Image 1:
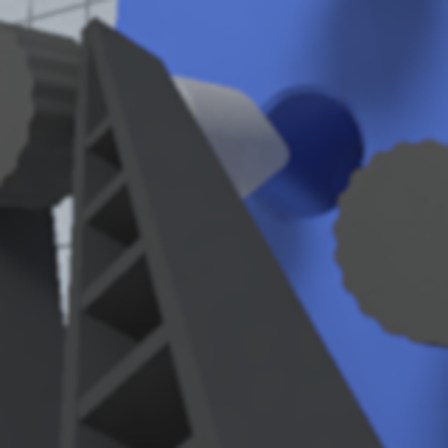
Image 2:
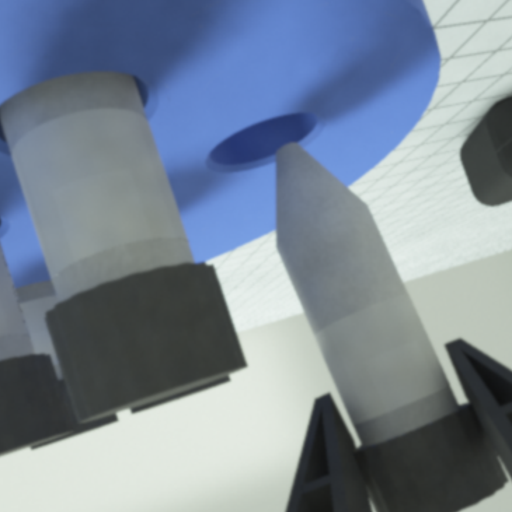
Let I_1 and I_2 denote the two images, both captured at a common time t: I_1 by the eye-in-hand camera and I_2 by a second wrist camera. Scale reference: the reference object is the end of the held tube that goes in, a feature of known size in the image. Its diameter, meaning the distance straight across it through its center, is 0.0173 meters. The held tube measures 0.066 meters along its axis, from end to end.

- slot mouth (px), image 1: (301, 152)
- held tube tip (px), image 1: (276, 154)
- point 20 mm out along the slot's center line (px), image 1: (231, 126)
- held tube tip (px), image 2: (287, 149)
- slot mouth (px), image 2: (265, 144)
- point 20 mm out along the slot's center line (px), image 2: (302, 252)
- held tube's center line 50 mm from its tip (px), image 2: (404, 413)
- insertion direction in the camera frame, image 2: [-0.32, -0.95, 0.06]
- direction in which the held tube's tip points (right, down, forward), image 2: [-0.39, -0.91, 0.13]
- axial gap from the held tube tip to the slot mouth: 1.6 mm
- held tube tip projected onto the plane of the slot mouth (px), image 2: (284, 140)
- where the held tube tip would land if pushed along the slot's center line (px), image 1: (281, 156)
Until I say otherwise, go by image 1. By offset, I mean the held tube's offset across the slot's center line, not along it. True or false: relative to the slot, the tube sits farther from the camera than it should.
True
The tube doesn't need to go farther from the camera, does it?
No, it doesn't.
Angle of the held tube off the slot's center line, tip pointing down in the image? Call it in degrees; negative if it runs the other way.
-6
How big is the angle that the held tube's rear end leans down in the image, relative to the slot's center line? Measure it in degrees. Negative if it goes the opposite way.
+6
